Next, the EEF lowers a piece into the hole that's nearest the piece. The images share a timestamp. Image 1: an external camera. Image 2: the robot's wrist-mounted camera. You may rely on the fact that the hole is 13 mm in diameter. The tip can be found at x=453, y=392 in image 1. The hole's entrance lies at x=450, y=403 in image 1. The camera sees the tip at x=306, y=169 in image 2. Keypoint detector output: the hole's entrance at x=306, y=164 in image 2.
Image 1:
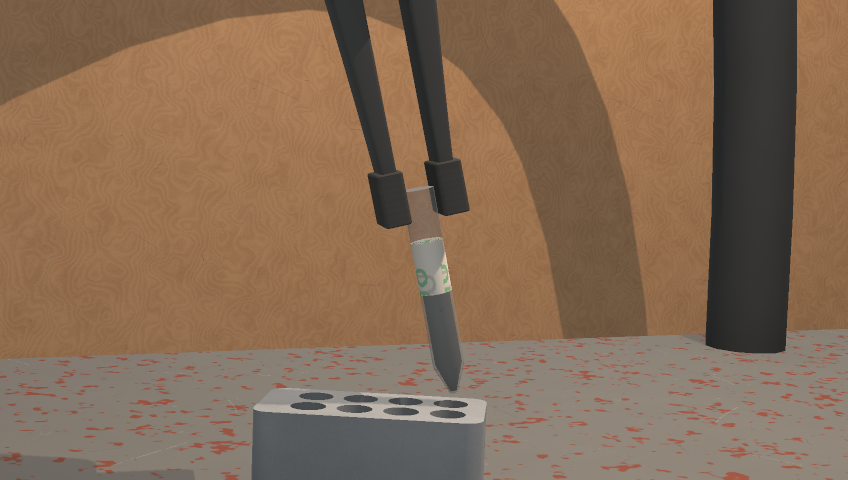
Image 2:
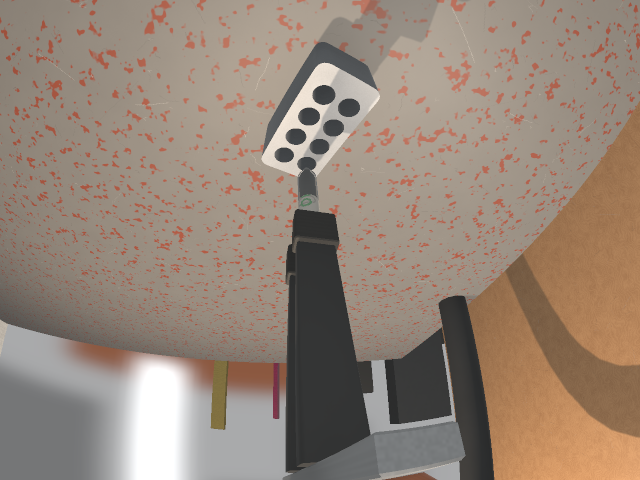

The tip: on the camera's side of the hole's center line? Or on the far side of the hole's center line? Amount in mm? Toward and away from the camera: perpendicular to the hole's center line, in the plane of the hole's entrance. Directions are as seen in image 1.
far side, 0.2 mm

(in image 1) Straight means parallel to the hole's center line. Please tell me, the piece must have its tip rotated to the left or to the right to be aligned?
To the left.

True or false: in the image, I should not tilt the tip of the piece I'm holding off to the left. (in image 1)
False

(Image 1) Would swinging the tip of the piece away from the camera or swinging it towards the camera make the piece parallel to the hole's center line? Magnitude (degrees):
towards, 4°

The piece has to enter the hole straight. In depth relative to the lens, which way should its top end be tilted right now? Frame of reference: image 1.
Away from the lens
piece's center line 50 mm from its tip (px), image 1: x=430, y=261
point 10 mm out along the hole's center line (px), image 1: x=451, y=377
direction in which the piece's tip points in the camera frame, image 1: [0.17, 0.97, 0.14]
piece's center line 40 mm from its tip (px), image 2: x=308, y=204
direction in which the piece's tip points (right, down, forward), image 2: [-0.07, -0.70, 0.71]
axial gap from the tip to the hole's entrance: 4.4 mm
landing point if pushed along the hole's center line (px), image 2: x=306, y=165
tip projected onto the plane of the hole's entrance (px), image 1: x=453, y=403

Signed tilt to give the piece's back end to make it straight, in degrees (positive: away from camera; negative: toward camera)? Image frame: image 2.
+13°

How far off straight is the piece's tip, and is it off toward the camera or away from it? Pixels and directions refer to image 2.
13°, away from the camera
